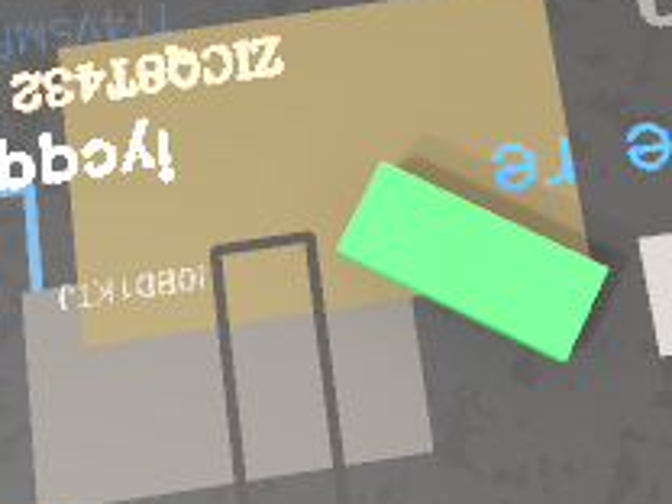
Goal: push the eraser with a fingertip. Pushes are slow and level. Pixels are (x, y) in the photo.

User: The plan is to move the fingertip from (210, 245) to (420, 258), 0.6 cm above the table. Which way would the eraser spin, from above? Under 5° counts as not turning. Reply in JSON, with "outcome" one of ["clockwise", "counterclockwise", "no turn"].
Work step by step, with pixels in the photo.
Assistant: In the photo, it goes mostly right.
The center of mass is at (472, 262).
The push's line passes through the center of mass.
Pushing right, through the center of mass, slides it with almost no turn.
Answer: {"outcome": "no turn"}
